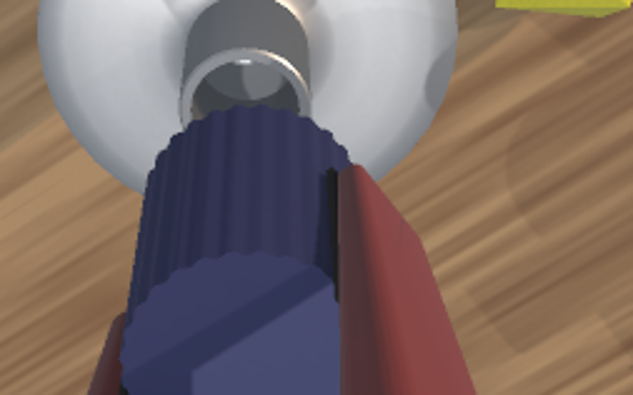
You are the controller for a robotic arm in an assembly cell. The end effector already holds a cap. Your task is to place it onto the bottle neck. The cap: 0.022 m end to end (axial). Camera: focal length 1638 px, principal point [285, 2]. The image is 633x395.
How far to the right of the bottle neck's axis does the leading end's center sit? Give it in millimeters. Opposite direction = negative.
0.9

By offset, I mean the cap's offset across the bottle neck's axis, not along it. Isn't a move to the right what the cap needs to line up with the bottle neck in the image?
No

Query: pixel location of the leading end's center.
[254, 203]

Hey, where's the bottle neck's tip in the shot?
[245, 110]

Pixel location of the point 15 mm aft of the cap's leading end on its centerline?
[251, 307]

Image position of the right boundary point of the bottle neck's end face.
[311, 112]

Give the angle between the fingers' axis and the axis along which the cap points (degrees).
0

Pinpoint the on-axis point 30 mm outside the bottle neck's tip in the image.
[238, 291]

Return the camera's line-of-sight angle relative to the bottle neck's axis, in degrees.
25

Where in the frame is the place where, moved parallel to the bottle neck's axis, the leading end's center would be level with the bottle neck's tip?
[256, 108]

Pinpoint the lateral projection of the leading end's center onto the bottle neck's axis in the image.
[241, 206]

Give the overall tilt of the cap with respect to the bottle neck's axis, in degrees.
0
